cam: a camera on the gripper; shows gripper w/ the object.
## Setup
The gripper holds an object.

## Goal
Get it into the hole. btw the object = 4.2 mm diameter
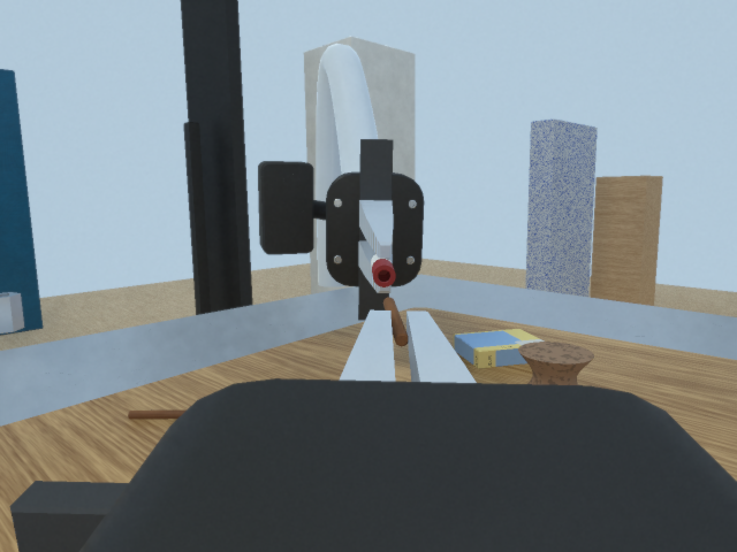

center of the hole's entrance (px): [384, 276]
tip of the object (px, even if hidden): [388, 302]
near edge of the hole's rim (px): [382, 270]
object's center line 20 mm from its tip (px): [395, 321]
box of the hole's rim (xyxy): [378, 270, 390, 282]
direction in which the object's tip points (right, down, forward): [-0.09, -0.26, 0.96]
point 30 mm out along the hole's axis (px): [389, 298]
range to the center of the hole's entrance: 19.5 cm
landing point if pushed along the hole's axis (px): [386, 292]
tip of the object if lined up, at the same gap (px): [386, 285]
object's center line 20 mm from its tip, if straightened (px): [393, 319]
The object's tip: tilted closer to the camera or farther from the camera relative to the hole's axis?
closer
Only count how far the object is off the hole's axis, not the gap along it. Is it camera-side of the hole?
No.
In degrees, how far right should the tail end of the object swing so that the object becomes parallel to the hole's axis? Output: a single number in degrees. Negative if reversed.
-2
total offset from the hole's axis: 6.4 mm
